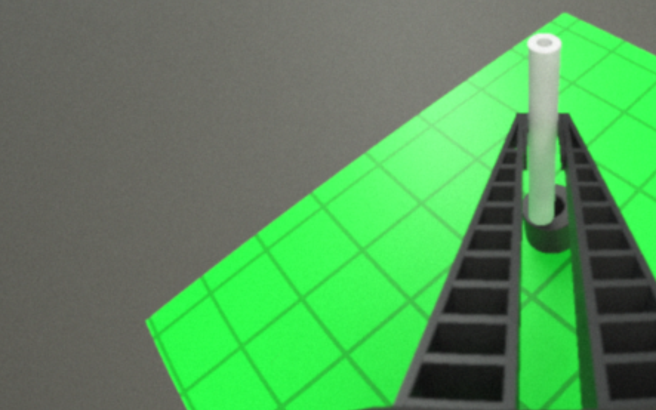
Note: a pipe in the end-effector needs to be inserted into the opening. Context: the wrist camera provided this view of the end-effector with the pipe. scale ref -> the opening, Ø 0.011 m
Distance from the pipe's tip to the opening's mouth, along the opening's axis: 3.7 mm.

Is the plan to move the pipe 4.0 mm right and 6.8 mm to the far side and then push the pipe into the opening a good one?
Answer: Not yet. Swing the pipe's upper end 5° left and 3° to the near side, pivoting on its tip. Then make that move, and slide it straight in.
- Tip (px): (541, 215)
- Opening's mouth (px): (550, 205)
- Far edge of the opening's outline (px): (549, 194)
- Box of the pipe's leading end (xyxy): [528, 205, 553, 225]
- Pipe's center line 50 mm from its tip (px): (543, 121)
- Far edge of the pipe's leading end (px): (540, 205)
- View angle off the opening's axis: 36°
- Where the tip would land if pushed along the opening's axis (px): (541, 220)
